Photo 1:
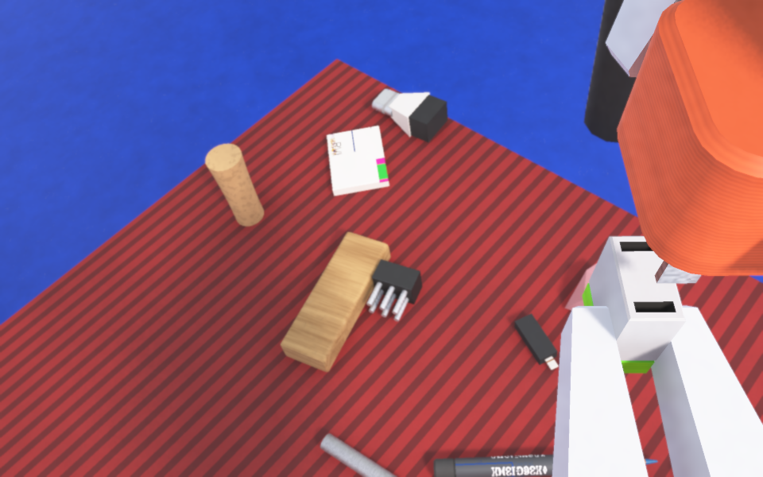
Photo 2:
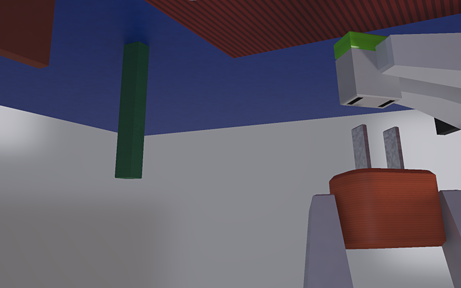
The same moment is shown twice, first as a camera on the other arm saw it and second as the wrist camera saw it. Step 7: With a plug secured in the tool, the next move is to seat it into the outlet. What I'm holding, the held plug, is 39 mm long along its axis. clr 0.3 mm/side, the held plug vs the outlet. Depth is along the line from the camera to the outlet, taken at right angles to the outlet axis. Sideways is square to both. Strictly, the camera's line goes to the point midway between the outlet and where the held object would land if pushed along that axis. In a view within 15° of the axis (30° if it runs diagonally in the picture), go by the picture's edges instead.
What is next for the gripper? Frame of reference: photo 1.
It's lined up and straight, so push it straight in.
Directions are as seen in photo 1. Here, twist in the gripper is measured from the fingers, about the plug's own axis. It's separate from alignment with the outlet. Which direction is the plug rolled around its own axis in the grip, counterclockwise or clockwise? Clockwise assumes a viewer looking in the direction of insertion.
clockwise
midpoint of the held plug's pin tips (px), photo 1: x=665, y=248
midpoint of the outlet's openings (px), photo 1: x=646, y=275
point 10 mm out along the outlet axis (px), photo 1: x=665, y=245
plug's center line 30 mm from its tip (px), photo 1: x=739, y=122
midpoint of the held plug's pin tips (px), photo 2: x=374, y=127
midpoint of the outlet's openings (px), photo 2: x=370, y=102
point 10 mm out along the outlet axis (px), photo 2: x=374, y=130
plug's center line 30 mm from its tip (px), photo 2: x=386, y=217
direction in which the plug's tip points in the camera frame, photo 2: [-0.03, -0.97, 0.25]
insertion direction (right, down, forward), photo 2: [-0.03, -0.97, 0.25]
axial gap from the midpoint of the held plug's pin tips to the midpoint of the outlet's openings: 9.2 mm
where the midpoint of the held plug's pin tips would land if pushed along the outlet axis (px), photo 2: x=371, y=102
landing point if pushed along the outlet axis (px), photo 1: x=648, y=276
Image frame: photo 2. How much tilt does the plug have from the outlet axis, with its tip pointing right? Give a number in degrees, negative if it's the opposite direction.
+0.2
